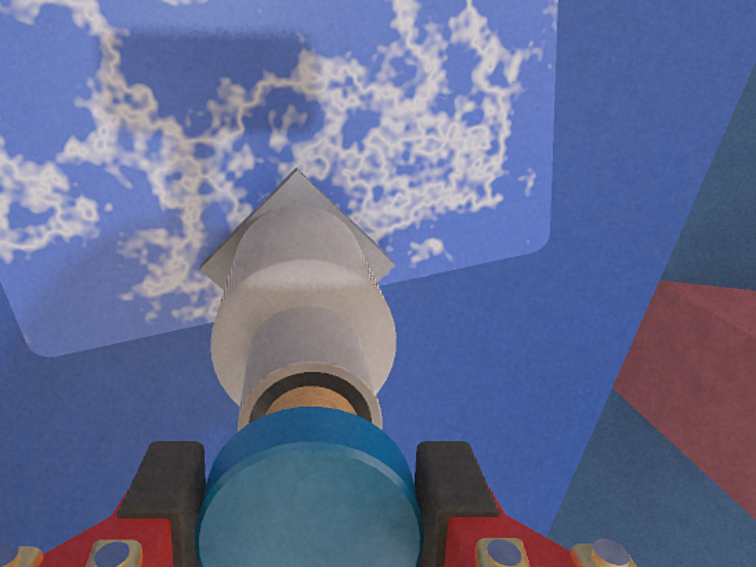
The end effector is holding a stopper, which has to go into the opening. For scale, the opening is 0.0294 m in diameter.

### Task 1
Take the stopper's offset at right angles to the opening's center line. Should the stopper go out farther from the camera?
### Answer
Yes
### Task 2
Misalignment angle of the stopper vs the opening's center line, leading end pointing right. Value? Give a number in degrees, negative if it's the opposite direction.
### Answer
2.9
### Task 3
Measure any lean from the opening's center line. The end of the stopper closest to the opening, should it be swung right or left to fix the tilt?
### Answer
It should be swung left.
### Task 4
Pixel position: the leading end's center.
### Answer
[311, 429]
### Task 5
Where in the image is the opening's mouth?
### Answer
[310, 427]
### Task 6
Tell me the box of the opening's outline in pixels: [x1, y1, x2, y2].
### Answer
[248, 372, 371, 480]
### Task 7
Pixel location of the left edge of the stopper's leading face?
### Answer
[263, 432]
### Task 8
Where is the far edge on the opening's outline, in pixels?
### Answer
[314, 480]
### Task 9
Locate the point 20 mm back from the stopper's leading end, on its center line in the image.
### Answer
[310, 490]
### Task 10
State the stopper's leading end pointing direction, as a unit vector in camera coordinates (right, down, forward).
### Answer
[-0.02, -0.25, 0.97]
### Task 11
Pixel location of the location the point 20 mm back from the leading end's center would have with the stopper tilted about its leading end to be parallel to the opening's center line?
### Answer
[315, 490]
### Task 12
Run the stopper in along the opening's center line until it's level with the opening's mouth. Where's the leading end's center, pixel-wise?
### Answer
[310, 424]
